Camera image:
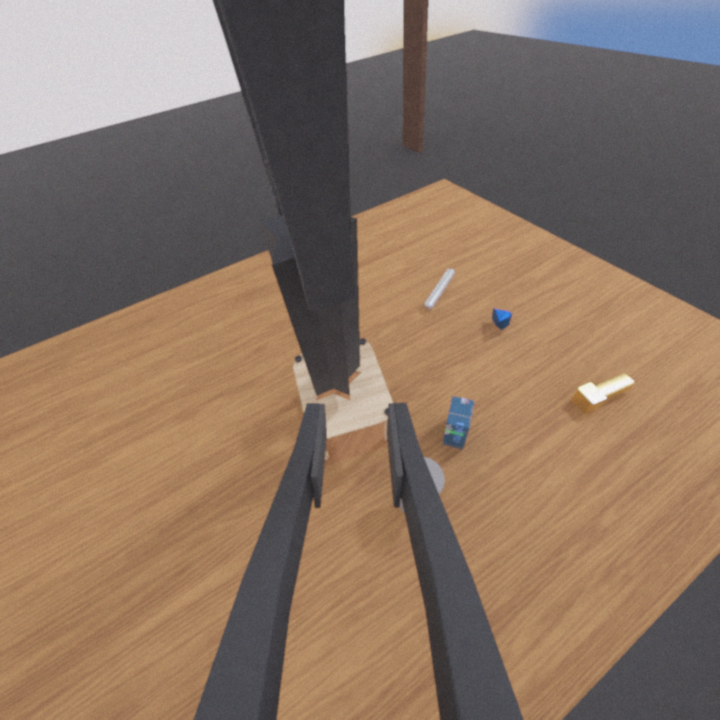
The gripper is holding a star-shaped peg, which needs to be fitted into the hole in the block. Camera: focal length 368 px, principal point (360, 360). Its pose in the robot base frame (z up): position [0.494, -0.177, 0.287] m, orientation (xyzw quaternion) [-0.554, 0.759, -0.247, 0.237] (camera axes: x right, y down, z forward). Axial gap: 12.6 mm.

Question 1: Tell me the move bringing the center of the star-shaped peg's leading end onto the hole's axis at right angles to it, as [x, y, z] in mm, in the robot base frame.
[2.6, 0.0, 0.4]
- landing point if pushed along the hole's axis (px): (335, 382)
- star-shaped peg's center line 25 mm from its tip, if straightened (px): (329, 356)
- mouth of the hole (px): (334, 379)
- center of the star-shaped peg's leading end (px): (333, 374)
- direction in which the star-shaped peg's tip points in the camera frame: [0.01, 0.43, 0.90]

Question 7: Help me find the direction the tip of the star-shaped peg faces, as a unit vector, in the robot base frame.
[0.26, 0.00, -0.97]

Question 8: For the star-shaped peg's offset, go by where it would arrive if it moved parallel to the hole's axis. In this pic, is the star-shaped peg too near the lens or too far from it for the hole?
Too near

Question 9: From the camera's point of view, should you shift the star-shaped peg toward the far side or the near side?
The far side

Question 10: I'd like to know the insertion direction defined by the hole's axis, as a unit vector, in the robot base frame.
[0.15, 0.00, -0.99]

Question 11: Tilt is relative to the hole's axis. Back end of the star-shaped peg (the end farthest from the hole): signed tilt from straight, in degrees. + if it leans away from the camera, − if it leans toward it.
-6°

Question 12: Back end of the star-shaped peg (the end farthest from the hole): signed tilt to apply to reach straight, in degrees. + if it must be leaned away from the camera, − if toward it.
6°

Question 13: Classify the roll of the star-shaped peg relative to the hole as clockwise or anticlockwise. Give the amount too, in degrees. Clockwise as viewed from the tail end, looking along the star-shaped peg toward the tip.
2° anticlockwise
